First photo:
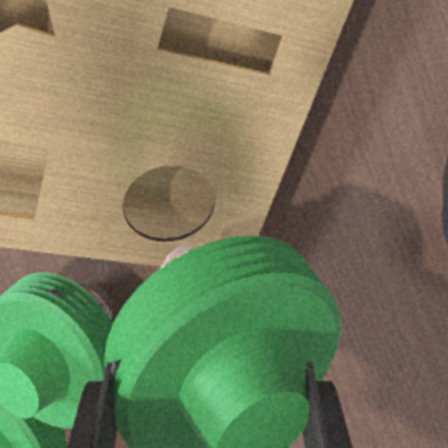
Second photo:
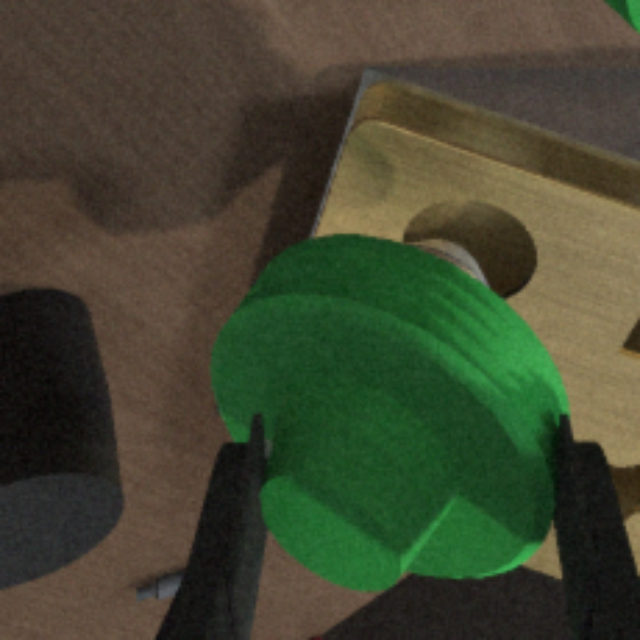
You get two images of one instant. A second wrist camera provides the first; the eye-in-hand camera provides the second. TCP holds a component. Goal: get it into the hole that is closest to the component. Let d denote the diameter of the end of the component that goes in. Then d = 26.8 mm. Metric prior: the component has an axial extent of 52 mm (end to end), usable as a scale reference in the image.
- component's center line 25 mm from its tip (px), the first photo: (217, 329)
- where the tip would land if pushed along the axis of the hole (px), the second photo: (453, 216)
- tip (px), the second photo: (445, 269)
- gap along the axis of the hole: 15.3 mm
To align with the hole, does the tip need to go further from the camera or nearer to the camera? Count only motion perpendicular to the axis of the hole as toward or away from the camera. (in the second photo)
further
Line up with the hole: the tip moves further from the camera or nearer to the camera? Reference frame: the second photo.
further
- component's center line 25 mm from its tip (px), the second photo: (399, 374)
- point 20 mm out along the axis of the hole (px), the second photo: (460, 328)
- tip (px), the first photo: (186, 262)
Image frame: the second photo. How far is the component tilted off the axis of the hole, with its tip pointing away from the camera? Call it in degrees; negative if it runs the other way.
-1.2
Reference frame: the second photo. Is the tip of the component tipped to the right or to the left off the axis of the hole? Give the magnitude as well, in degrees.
12.5 degrees right
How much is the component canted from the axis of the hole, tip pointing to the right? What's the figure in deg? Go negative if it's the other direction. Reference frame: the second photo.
12.5
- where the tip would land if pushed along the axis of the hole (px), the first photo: (181, 228)
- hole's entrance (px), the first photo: (169, 204)
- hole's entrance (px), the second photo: (468, 253)
